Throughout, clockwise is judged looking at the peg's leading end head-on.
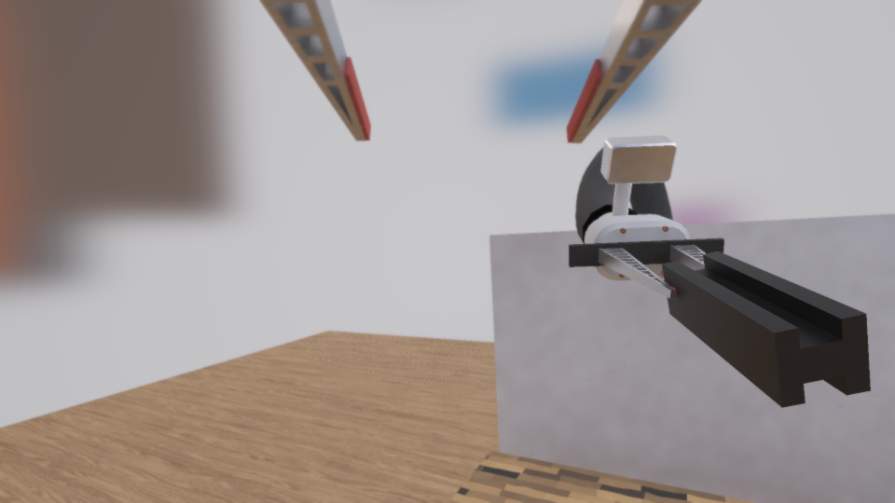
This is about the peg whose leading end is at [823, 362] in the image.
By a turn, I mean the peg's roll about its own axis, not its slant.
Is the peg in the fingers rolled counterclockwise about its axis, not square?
yes
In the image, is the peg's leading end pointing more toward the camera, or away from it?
toward
